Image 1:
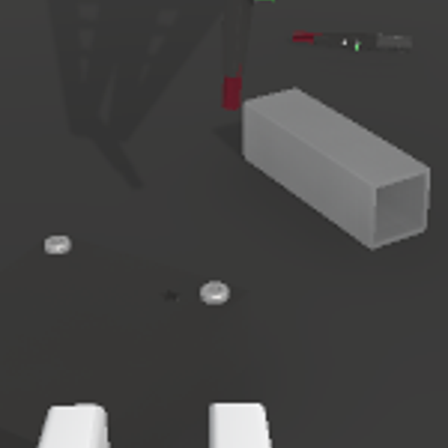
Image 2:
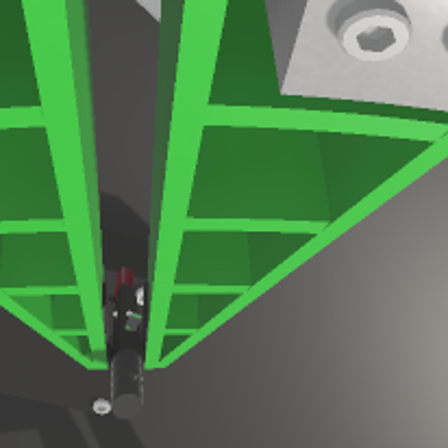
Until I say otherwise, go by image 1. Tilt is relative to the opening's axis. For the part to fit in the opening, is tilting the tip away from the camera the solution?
Yes
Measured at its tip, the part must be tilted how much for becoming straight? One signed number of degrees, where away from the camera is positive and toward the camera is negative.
+4°
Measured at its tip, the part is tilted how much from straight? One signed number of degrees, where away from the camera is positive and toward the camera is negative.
-4°
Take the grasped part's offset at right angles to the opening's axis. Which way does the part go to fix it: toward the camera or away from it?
Toward the camera, 30.8 mm.
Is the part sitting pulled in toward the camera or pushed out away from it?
Pushed out away from the camera, 30.8 mm.
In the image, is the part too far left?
No
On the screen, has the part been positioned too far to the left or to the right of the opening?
It has been positioned too far to the right.
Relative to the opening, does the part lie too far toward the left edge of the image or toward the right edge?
It lies too far toward the right edge.
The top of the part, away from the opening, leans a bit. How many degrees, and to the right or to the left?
5° to the right
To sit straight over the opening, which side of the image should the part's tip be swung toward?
Right
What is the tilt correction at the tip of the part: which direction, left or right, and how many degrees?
Right, 5°
